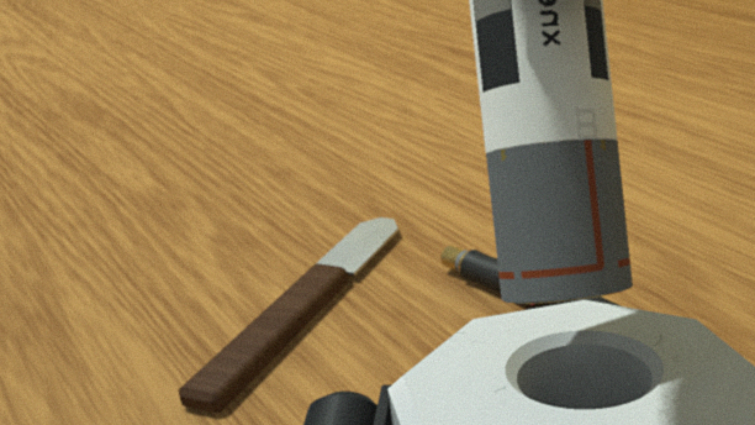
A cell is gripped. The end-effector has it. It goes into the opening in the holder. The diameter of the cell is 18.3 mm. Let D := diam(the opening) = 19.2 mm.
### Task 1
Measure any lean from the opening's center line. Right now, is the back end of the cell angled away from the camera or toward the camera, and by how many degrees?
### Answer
Away from the camera, 19 degrees
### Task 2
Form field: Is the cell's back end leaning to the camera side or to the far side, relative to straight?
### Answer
The back end leans 19° to the far side.
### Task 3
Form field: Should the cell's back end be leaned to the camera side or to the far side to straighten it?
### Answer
The back end should be leaned 19° to the camera side.
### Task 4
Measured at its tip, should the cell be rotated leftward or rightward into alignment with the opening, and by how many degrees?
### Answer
Leftward, 6°
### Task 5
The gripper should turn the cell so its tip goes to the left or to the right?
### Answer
So the tip goes to the left.
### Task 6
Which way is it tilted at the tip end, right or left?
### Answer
right
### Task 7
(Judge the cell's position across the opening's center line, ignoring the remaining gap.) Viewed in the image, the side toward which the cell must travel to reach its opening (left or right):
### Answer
Right
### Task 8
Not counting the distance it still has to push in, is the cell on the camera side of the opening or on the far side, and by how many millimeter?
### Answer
On the far side, 2.4 mm.
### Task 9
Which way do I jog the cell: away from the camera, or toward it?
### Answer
toward
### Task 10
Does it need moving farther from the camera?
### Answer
No.
